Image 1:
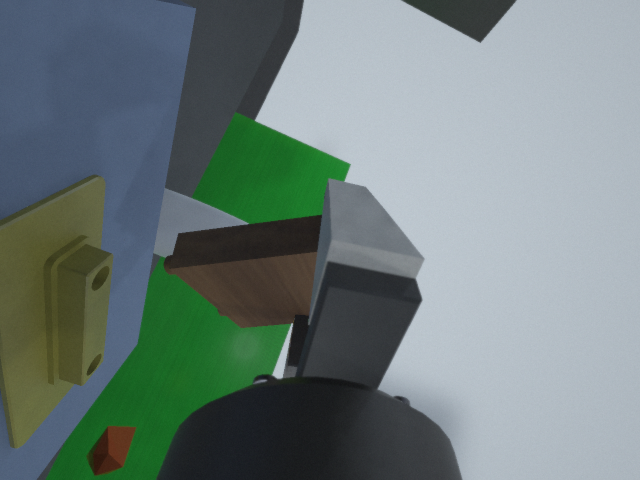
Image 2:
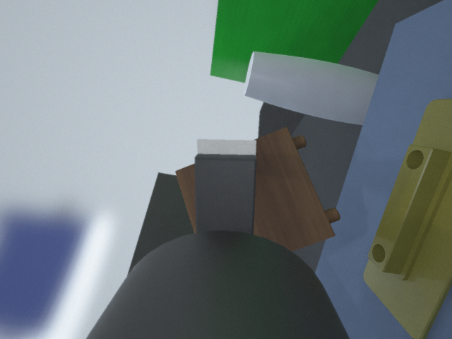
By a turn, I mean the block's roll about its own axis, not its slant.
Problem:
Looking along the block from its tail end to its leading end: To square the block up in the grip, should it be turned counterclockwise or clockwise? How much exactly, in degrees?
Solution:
Clockwise, 26°
